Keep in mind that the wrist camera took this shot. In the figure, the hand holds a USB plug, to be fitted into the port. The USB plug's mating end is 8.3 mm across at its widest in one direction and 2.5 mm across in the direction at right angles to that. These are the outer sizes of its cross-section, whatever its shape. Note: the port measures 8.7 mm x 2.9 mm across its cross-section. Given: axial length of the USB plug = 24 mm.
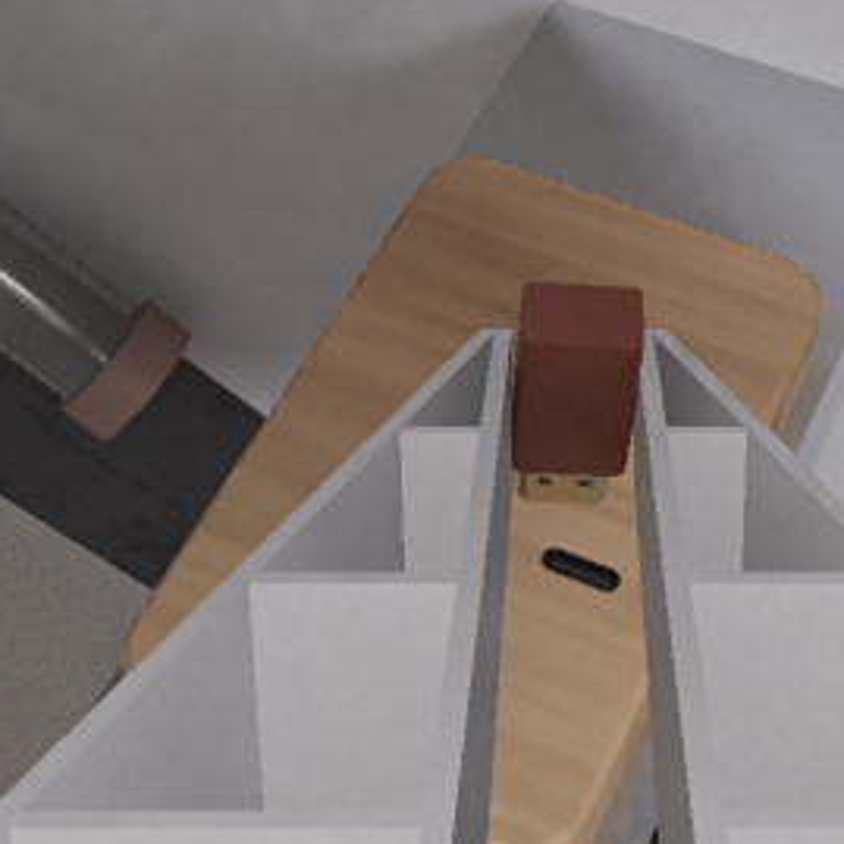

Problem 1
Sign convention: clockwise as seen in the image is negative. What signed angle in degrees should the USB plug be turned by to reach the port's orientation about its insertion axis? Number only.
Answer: -24
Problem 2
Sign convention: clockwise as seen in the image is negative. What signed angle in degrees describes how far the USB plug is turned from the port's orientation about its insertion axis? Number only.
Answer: 24
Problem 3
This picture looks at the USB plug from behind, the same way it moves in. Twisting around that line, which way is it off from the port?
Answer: Counterclockwise.
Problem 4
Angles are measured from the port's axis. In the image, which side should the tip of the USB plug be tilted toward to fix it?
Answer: Right
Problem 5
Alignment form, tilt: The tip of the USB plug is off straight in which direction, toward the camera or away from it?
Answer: The tip is off straight by 7° toward the camera.
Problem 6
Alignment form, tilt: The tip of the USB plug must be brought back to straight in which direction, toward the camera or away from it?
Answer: The tip must be brought back 7° away from the camera.
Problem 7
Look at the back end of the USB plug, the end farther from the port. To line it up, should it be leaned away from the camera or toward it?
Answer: Toward it
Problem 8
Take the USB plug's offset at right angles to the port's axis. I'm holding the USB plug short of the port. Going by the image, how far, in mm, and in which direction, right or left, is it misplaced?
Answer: 2 mm, left
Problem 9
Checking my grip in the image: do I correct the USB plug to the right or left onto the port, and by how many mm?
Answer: Right, 2 mm
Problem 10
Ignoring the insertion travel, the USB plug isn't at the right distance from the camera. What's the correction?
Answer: Move it farther from the camera.
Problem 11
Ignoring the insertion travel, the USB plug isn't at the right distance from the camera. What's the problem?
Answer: It's too close to the camera.
